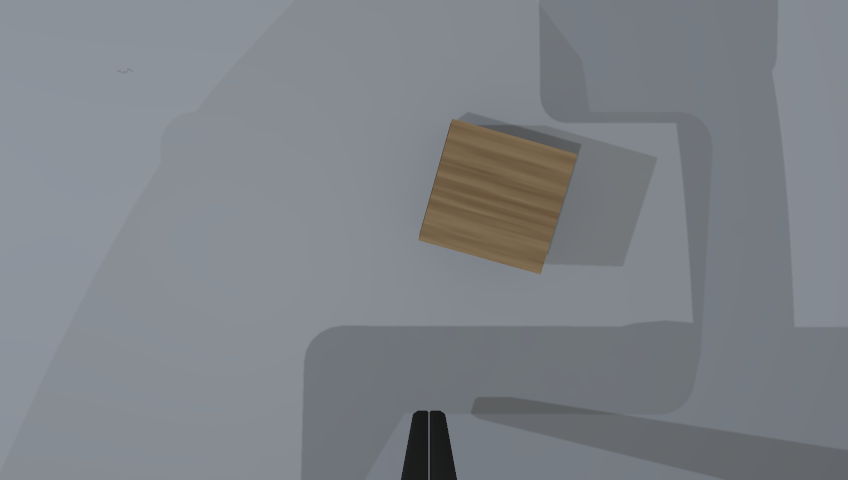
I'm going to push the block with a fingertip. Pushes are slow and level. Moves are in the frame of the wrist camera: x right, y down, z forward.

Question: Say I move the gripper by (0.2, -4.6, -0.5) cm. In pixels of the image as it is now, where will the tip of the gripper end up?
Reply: (442, 173)

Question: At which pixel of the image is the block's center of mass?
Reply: (493, 196)

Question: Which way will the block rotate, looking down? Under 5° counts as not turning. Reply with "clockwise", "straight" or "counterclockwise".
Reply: clockwise

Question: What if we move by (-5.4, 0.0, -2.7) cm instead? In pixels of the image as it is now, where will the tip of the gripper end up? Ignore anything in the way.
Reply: (62, 473)
